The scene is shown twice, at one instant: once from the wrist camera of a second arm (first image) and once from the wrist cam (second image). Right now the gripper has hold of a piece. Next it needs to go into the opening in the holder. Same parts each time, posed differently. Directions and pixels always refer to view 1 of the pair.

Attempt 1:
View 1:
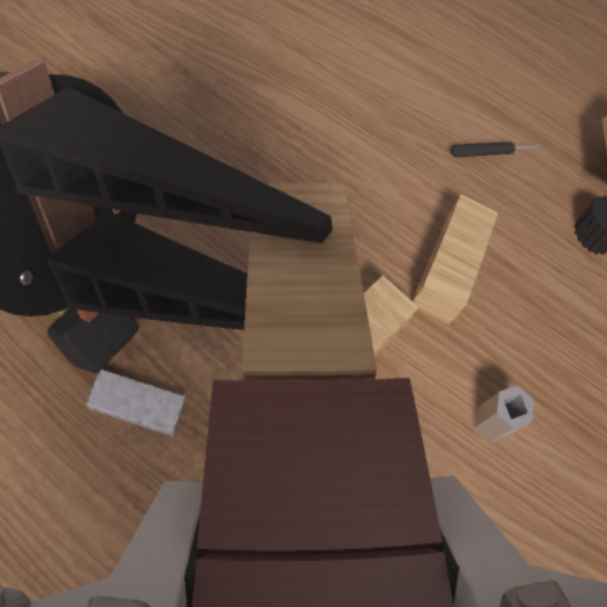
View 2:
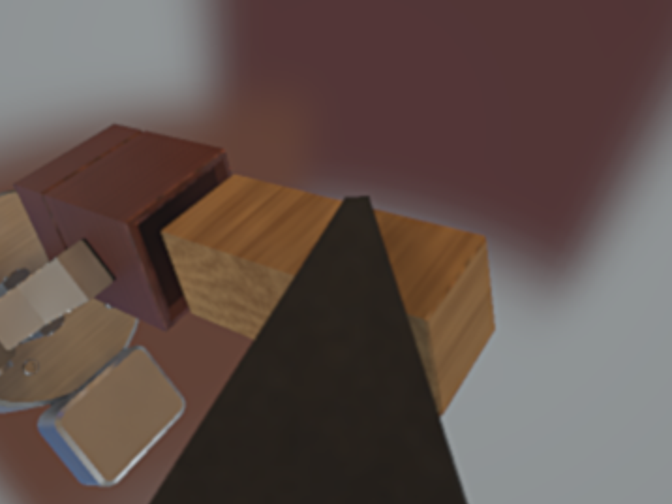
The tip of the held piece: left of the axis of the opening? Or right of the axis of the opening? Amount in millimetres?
0.0 mm
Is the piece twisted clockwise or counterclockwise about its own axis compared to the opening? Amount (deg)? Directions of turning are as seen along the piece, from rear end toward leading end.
0°
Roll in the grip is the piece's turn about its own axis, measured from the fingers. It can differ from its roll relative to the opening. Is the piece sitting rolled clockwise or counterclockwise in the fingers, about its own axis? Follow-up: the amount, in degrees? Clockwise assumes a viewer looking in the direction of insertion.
Counterclockwise, 8°
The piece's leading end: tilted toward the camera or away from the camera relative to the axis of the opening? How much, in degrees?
0°
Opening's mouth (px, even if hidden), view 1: (308, 435)
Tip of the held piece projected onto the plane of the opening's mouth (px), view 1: (308, 436)

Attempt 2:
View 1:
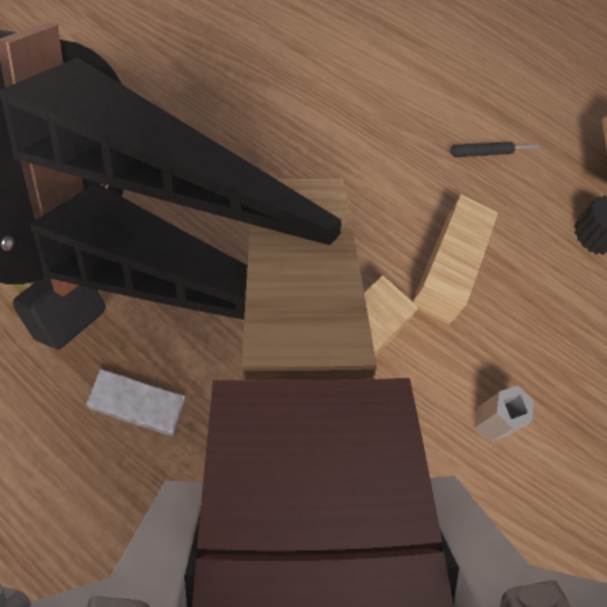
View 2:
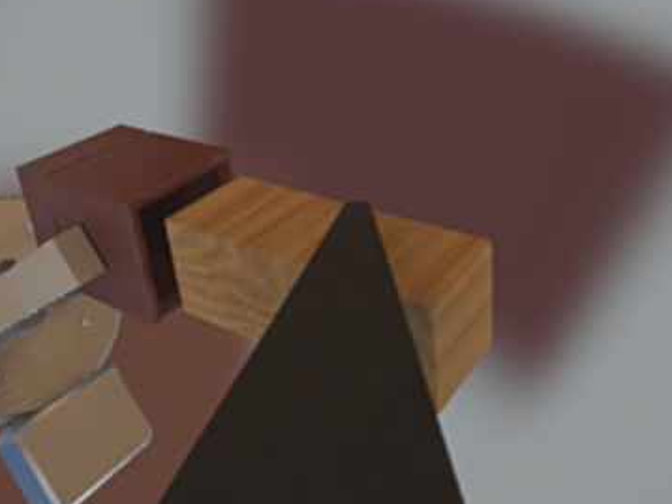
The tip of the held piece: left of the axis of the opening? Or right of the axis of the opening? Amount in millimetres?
0.0 mm
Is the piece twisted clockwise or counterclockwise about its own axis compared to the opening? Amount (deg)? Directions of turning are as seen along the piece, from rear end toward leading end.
0°
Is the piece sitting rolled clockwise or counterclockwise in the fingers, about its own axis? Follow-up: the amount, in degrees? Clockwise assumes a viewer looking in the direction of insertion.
0°
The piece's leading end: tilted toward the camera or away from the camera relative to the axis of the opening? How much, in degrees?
0°
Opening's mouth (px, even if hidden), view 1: (308, 435)
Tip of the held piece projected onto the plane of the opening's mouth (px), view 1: (308, 435)

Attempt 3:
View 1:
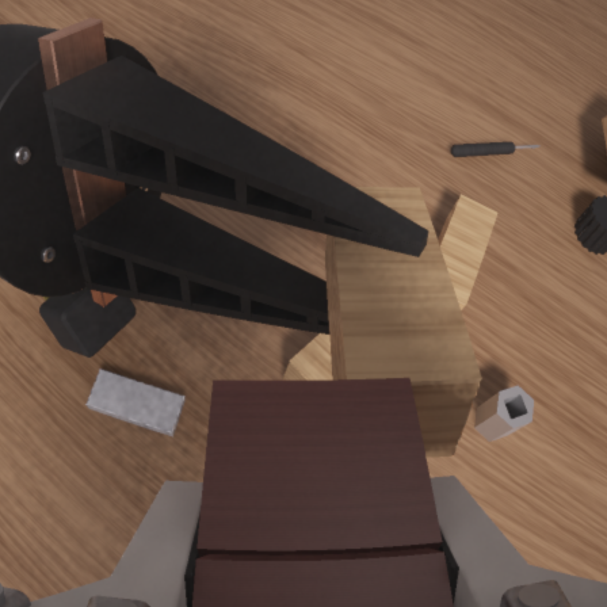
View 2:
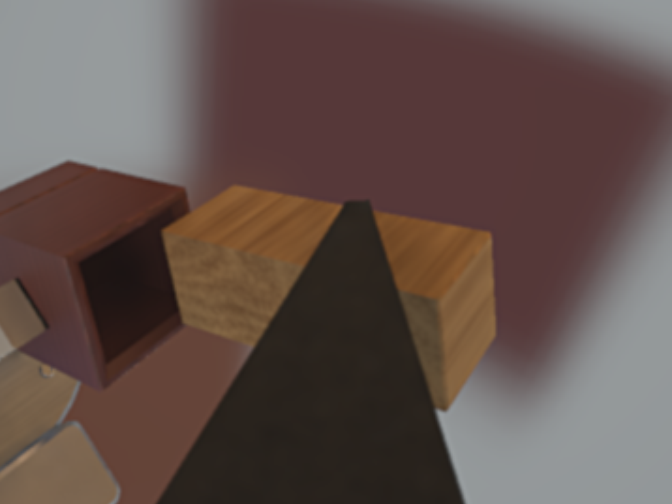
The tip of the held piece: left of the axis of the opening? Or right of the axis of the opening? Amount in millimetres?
Right, 17.4 mm
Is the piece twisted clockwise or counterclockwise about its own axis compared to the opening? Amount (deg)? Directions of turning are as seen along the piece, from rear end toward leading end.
0°
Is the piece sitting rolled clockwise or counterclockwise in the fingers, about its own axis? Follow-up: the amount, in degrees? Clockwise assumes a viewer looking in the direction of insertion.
0°
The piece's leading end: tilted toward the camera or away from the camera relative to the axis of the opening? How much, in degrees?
Toward, 1°
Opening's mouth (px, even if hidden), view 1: (308, 435)
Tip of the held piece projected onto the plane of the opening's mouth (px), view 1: (406, 427)

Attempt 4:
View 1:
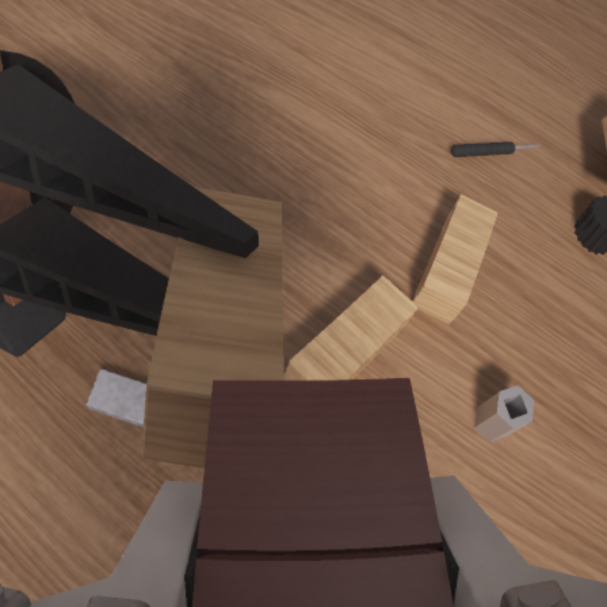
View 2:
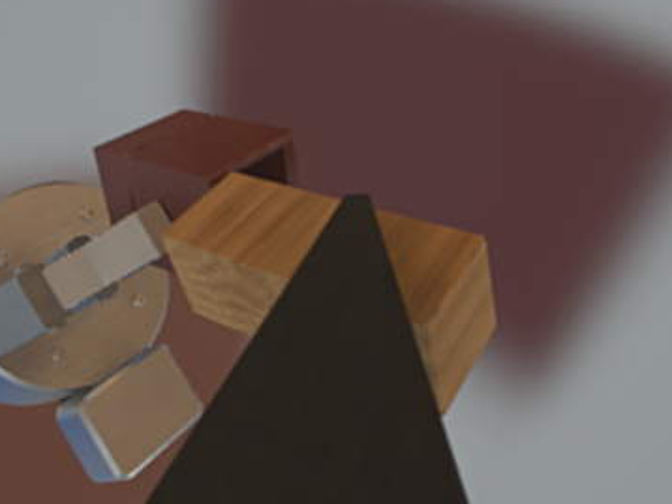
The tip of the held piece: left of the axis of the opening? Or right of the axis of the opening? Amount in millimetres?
Left, 18.0 mm
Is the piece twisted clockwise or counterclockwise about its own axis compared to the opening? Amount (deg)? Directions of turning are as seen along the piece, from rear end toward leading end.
Counterclockwise, 12°
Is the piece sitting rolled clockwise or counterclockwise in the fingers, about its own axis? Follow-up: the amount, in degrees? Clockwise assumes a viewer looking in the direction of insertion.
Counterclockwise, 12°
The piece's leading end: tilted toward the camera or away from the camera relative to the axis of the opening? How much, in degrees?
0°
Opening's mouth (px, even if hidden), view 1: (308, 435)
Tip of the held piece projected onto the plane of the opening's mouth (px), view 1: (207, 437)

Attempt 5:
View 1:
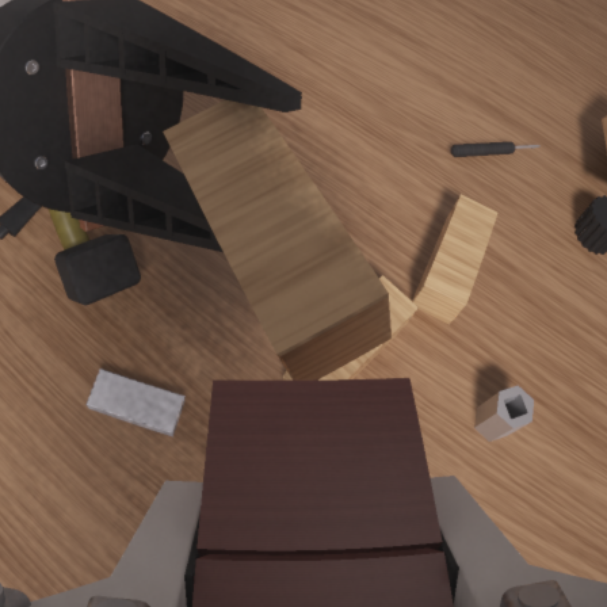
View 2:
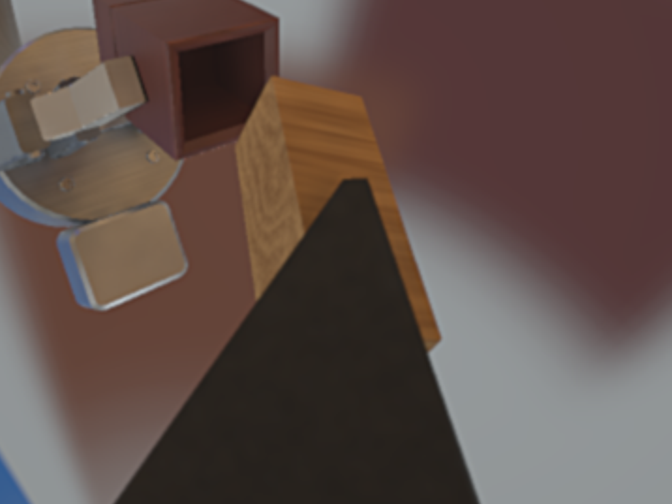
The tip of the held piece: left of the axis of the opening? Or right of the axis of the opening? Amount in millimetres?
Right, 7.3 mm
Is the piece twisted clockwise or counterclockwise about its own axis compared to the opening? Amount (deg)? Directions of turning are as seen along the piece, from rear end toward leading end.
Clockwise, 17°
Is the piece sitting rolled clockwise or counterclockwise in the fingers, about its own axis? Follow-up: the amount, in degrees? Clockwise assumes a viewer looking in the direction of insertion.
Clockwise, 27°
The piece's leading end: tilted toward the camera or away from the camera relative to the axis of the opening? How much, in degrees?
Away, 21°
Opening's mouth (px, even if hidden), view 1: (308, 435)
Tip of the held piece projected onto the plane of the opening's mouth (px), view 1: (349, 425)
